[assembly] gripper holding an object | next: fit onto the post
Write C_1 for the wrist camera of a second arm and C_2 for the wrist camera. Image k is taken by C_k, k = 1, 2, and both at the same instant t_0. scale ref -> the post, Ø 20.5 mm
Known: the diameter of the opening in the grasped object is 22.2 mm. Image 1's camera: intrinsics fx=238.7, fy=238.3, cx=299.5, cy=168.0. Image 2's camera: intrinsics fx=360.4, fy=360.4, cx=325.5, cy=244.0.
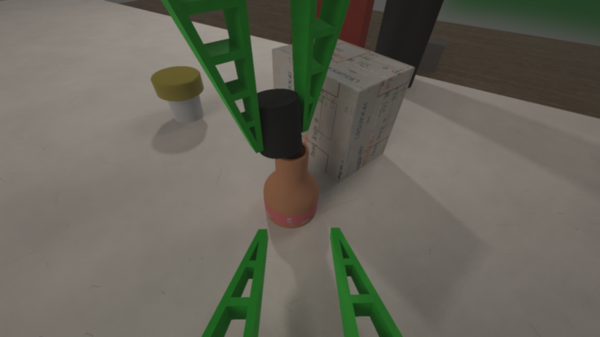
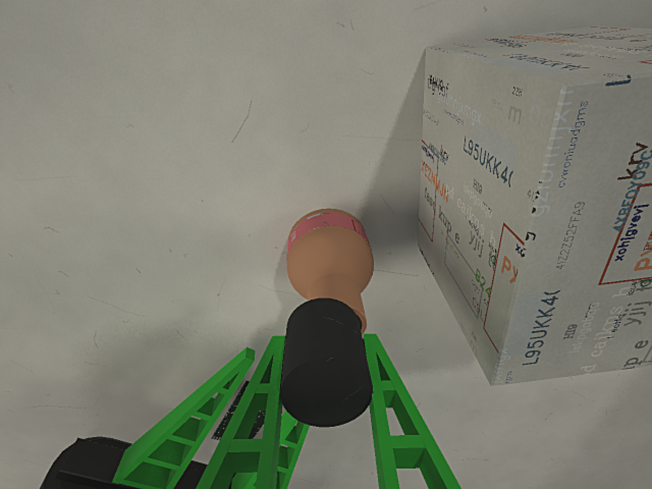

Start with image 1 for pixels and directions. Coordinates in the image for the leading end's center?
(280, 146)
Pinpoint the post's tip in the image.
(291, 149)
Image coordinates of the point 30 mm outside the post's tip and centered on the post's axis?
(292, 104)
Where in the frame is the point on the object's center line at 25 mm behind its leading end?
(274, 105)
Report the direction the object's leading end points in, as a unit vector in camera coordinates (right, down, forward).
[0.08, 0.79, 0.61]
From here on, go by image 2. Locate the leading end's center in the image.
(323, 328)
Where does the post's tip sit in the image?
(338, 327)
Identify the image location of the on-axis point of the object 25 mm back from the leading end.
(326, 382)
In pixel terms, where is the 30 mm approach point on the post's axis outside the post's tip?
(349, 403)
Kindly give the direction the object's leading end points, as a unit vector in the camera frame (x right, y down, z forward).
[-0.04, -0.40, 0.92]
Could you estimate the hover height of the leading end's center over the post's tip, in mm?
3.1 mm
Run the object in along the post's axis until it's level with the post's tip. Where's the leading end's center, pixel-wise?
(322, 322)
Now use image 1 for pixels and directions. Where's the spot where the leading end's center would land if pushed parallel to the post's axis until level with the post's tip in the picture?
(280, 150)
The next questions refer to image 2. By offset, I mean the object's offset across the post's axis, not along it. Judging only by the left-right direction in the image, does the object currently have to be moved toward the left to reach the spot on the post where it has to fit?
No
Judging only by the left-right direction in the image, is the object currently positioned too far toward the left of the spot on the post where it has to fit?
Yes
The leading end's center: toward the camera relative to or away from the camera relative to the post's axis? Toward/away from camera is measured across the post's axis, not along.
Toward
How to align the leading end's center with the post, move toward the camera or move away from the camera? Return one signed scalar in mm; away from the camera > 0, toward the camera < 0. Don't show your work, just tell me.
3.4
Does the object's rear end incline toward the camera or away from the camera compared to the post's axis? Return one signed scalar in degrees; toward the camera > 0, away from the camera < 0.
10
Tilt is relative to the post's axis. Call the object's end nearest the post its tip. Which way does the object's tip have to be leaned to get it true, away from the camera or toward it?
Toward
